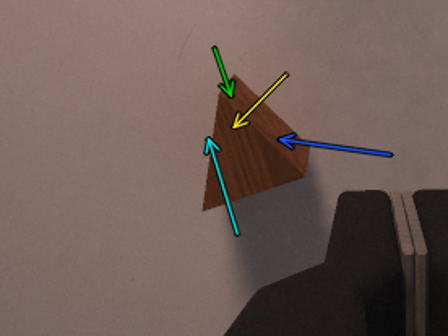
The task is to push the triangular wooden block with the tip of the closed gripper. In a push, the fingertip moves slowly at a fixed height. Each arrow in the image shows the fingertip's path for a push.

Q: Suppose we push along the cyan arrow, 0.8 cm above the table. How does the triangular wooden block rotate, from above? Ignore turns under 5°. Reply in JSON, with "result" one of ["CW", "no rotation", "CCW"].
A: {"result": "CW"}
